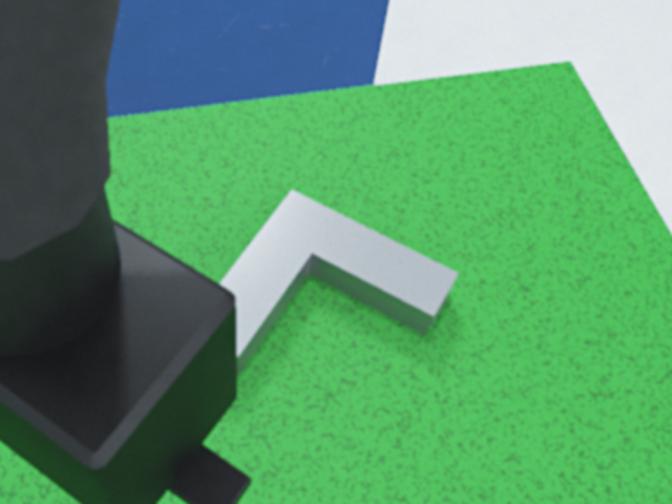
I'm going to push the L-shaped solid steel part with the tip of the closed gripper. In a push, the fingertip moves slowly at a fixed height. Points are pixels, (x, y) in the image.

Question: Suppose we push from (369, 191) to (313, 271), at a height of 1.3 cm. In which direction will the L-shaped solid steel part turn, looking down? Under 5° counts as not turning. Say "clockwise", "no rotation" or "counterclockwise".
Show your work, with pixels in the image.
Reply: In the image, it goes mostly down.
The center of mass is at (311, 278).
The push's line passes through the center of mass.
Pushing down, through the center of mass, slides it with almost no turn.
Answer: no rotation
